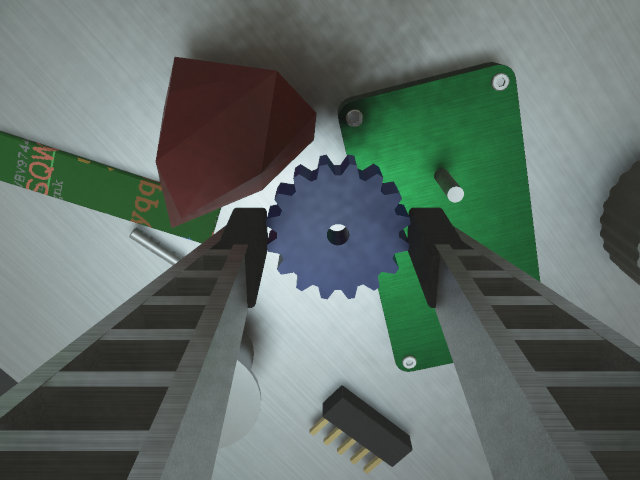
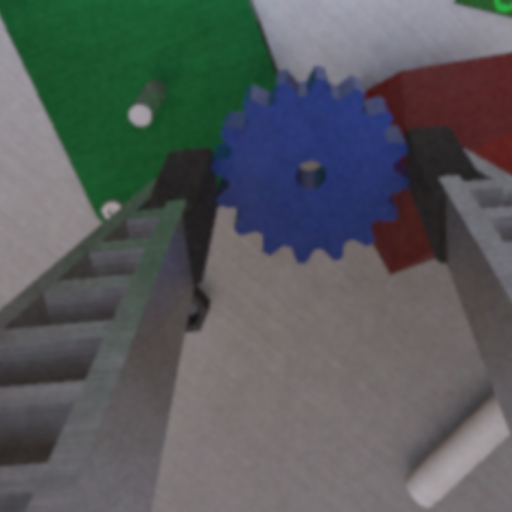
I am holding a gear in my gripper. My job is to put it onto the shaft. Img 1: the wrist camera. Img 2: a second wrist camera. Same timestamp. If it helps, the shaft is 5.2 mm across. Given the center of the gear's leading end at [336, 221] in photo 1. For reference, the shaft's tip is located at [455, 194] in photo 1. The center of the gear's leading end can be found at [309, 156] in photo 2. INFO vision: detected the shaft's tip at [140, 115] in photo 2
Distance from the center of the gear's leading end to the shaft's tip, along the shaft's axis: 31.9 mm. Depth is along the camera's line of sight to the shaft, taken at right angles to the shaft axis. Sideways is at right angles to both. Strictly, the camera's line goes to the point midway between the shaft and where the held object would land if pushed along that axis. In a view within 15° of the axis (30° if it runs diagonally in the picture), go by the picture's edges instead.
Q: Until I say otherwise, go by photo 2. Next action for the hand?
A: Move the gear 3.64 cm to the left and 1.18 cm further from the camera. Then slide it straight on.
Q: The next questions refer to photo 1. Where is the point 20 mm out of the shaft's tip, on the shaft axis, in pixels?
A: [471, 215]
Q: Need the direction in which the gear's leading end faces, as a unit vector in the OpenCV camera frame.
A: [0.00, -0.36, 0.93]
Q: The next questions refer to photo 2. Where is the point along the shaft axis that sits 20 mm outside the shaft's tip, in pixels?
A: [123, 142]
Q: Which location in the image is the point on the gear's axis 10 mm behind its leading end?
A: [311, 175]
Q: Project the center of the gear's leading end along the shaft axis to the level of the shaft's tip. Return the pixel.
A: [305, 110]
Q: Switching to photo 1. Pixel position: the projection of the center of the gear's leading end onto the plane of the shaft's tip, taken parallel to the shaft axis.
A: [334, 186]
